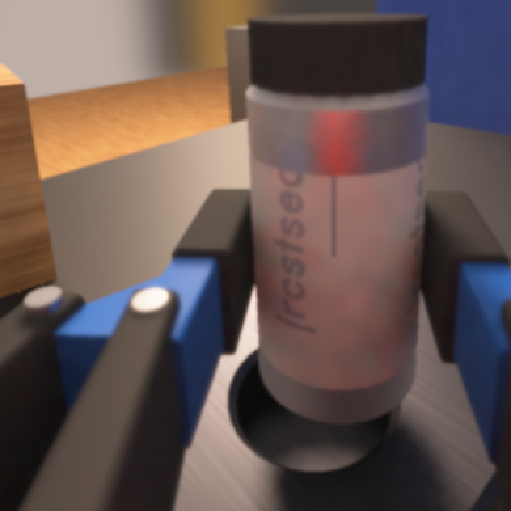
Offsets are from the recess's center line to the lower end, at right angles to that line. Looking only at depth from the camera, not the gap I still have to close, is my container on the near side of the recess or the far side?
It's on the near side.

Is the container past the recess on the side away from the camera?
No

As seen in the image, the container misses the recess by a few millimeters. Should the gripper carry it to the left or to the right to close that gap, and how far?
To the left, 5.5 mm

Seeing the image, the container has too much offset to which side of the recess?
The right

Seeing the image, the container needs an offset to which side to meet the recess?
The left
